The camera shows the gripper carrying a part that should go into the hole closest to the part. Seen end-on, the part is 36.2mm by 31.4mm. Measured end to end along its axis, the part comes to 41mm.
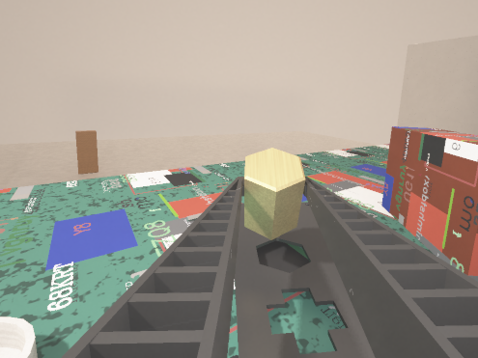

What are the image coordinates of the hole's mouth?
(282, 253)
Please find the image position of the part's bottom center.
(269, 215)
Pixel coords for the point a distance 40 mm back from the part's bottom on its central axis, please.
(274, 166)
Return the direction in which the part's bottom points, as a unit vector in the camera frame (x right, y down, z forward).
[-0.03, 0.83, 0.56]
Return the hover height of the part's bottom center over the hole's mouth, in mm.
25.5 mm
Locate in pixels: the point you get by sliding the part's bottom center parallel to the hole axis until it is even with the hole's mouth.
(267, 252)
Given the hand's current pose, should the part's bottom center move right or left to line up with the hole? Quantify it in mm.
right, 9.4 mm
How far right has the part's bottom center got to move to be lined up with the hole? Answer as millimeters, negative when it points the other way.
9.4
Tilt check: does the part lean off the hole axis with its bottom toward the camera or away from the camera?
away
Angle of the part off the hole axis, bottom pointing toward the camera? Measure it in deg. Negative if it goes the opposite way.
-25
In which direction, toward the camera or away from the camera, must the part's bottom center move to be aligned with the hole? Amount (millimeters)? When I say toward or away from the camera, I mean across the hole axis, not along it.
away, 1.0 mm
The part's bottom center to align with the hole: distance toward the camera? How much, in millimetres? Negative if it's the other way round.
-1.0
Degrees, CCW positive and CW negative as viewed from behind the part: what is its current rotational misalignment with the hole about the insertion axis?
-6°
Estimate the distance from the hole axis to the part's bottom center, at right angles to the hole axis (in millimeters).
9.4 mm
